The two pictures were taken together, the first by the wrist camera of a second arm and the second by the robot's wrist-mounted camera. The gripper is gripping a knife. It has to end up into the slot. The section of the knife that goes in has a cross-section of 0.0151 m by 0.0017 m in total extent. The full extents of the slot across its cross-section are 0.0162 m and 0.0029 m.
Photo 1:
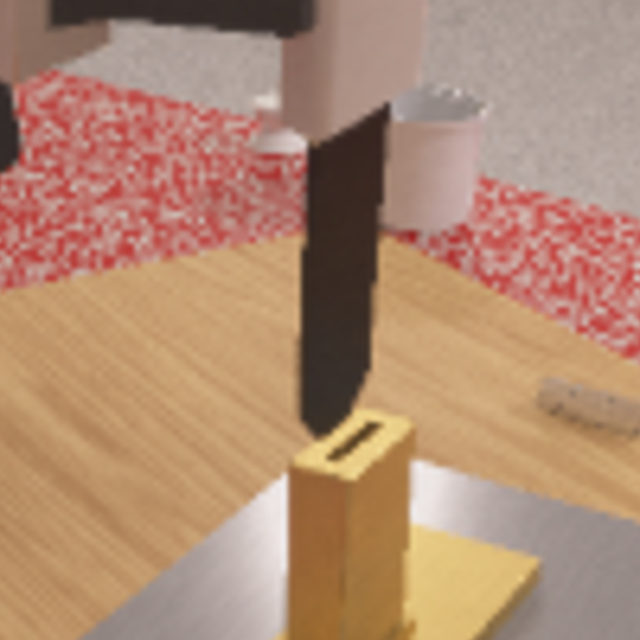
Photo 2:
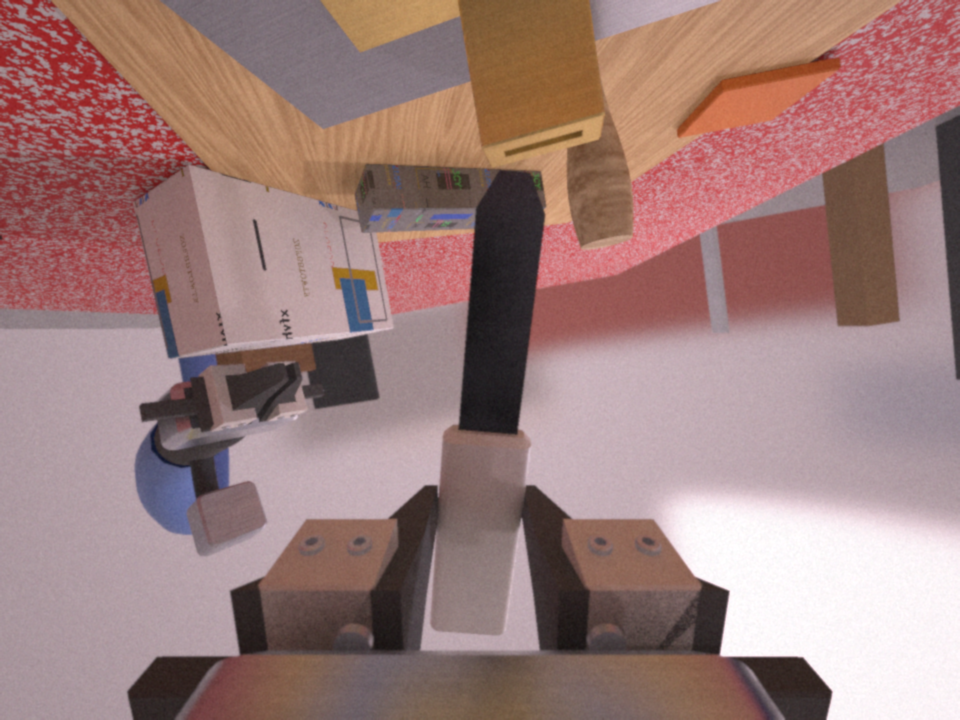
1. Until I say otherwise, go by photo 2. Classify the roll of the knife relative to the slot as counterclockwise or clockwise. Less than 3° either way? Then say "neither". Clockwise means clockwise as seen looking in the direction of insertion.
Clockwise

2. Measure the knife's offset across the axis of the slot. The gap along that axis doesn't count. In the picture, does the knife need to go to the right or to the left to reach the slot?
It needs to go to the right.

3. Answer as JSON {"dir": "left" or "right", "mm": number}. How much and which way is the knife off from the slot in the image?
{"dir": "left", "mm": 6.5}

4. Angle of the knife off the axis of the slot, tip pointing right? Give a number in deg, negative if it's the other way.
16

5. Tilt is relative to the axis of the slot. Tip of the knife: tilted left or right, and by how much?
Right by 16°

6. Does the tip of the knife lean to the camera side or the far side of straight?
It leans to the camera side, by 10°.

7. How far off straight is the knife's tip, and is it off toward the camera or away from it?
10°, toward the camera
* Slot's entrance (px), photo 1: (354, 441)
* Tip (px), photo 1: (331, 431)
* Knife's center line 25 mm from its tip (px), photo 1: (338, 309)
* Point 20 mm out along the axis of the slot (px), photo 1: (360, 325)
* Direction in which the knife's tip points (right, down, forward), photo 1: [-0.14, 0.70, 0.70]
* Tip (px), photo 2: (514, 171)
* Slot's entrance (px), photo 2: (542, 143)
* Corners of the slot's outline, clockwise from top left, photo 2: (503, 151), (582, 129), (582, 136), (505, 157)
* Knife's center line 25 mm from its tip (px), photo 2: (502, 290)
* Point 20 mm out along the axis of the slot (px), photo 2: (557, 240)
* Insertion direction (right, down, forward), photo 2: [-0.17, -0.98, -0.07]
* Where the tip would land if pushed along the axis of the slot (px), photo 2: (511, 150)
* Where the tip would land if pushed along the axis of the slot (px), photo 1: (330, 455)
